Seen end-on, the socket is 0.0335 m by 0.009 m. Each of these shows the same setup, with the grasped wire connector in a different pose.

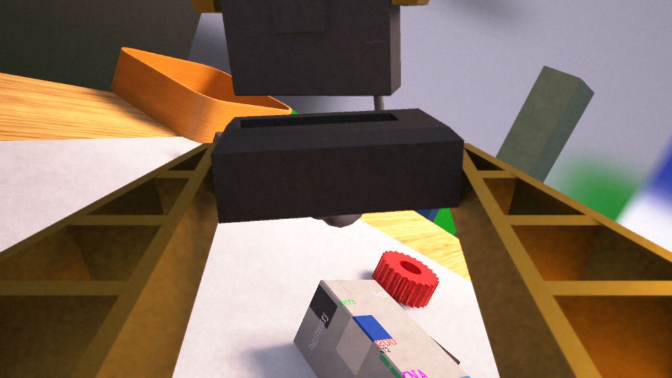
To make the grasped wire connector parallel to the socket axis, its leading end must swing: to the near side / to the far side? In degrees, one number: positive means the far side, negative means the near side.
-3
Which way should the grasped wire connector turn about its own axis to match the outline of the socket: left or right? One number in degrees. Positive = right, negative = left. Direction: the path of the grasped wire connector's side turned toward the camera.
26
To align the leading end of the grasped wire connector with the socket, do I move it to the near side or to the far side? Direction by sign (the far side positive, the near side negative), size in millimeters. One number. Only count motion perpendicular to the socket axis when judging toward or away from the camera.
3.1
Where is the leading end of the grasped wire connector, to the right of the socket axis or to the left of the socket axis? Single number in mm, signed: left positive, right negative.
0.1
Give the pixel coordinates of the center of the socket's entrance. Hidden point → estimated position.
[317, 120]
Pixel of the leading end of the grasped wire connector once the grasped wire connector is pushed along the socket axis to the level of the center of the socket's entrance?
[317, 123]

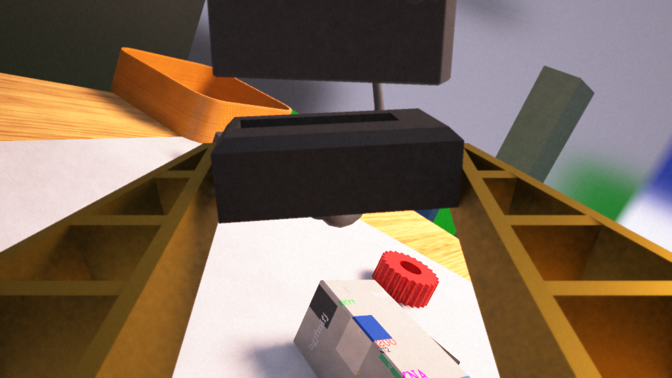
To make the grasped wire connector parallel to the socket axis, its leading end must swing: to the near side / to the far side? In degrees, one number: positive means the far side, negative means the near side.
1
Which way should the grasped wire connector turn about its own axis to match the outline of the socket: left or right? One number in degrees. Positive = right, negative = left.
28
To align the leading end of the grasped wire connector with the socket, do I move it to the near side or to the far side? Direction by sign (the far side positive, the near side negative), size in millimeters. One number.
30.7
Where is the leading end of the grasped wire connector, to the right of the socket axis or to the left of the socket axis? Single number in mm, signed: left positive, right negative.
-2.0
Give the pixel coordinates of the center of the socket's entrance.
[317, 120]
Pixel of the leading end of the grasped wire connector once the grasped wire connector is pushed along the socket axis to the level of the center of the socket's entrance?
[330, 158]

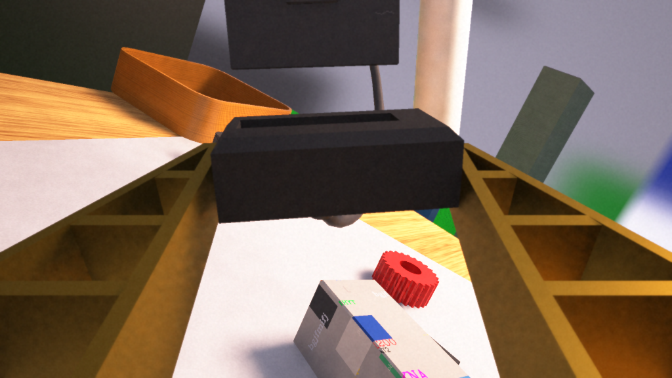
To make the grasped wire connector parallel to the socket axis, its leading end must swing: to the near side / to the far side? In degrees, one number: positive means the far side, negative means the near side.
1
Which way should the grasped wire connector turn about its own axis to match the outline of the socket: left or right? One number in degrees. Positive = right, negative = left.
6
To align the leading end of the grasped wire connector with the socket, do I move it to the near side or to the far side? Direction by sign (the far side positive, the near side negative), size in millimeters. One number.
0.0
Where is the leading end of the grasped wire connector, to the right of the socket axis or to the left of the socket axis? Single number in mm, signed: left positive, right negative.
0.0
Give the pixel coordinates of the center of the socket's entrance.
[317, 120]
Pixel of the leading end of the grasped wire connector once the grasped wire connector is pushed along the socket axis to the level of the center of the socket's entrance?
[317, 120]

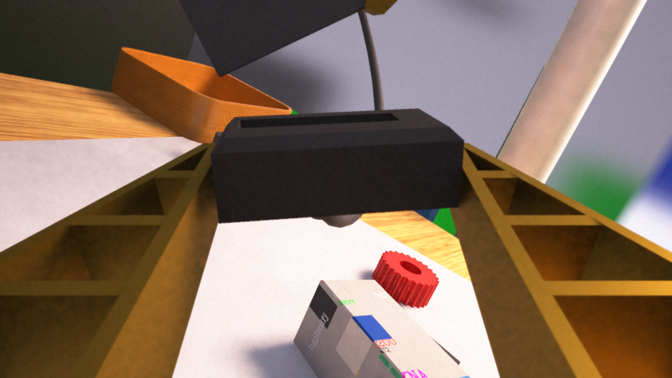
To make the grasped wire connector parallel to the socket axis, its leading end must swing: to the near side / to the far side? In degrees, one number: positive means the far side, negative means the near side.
-1
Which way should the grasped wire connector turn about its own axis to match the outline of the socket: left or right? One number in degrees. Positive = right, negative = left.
0
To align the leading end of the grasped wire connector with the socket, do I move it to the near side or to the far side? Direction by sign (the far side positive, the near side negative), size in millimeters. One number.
-3.3
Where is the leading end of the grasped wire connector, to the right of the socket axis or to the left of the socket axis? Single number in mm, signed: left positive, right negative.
4.4
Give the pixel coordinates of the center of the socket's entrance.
[317, 120]
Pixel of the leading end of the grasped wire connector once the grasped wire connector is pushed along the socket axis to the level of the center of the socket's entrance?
[297, 118]

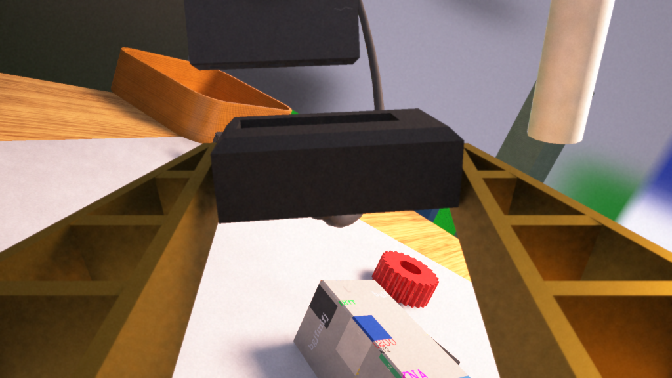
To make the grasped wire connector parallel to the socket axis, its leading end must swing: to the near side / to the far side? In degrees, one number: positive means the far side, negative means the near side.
12
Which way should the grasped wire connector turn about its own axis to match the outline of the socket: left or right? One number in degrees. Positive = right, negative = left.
0
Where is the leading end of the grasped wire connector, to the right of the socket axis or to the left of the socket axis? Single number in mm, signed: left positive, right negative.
7.9
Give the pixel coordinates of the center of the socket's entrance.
[317, 120]
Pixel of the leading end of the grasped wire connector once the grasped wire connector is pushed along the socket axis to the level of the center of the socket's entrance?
[280, 121]

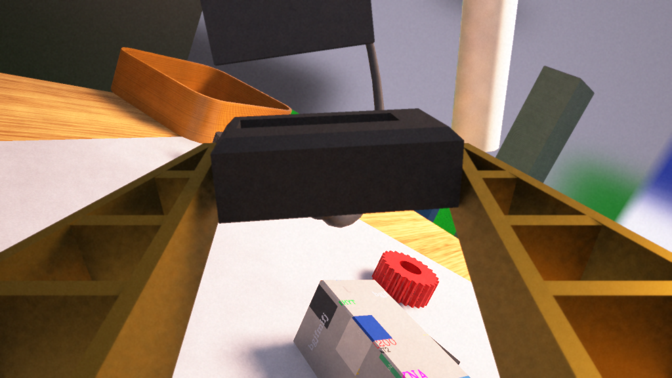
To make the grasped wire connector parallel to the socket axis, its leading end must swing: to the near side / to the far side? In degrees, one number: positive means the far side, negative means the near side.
-1
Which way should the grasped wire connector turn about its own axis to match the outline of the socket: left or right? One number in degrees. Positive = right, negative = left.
-2
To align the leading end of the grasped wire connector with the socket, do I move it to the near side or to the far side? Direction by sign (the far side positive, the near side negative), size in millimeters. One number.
-4.4
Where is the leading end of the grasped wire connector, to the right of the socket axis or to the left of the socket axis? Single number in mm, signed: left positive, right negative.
4.3
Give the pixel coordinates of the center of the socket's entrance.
[317, 120]
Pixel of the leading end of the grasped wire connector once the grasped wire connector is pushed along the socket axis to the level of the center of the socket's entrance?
[298, 117]

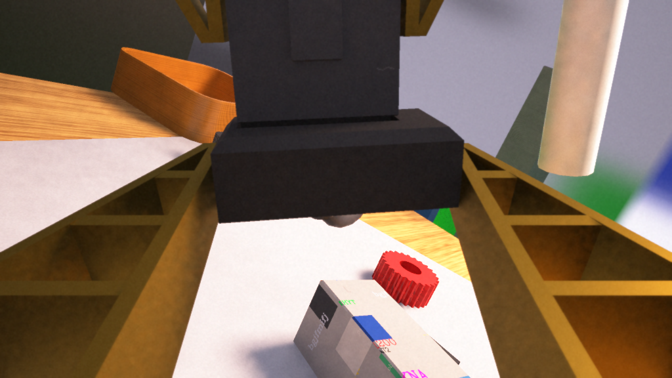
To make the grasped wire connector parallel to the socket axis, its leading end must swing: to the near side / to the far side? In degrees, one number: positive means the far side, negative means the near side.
0
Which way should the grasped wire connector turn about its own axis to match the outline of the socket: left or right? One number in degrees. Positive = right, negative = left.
0
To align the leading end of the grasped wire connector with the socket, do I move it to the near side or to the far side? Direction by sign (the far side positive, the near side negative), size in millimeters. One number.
0.0
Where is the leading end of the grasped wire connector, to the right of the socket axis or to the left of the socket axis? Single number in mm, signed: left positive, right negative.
0.0
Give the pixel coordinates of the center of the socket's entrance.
[317, 120]
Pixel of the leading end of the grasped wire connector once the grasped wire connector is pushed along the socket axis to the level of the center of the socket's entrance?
[317, 120]

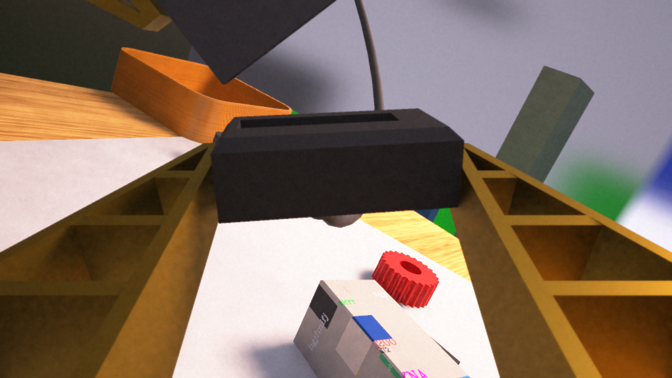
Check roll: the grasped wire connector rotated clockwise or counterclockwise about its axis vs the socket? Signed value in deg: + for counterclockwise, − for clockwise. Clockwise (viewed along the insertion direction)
1
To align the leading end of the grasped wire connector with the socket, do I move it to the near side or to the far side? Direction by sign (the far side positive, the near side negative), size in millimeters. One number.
4.0
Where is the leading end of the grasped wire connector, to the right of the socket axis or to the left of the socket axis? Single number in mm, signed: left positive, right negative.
4.0
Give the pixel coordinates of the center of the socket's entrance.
[317, 120]
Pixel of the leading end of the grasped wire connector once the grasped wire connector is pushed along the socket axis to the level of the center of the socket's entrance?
[299, 124]
